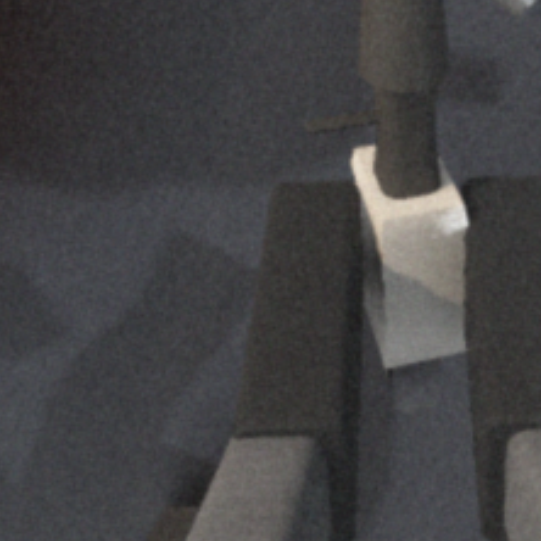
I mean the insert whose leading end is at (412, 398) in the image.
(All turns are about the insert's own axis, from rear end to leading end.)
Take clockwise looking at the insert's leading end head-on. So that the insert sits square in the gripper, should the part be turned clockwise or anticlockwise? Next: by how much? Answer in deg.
Anticlockwise, 14 deg
